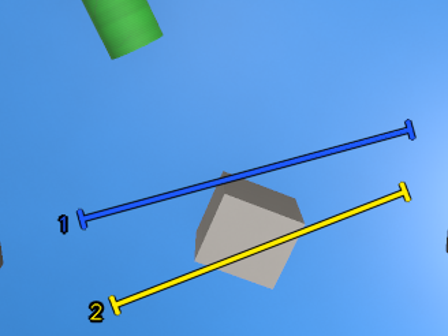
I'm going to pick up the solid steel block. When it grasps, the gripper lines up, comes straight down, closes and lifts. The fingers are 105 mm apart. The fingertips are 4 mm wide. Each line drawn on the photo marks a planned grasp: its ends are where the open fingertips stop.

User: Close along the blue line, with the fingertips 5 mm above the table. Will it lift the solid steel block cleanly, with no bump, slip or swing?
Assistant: No
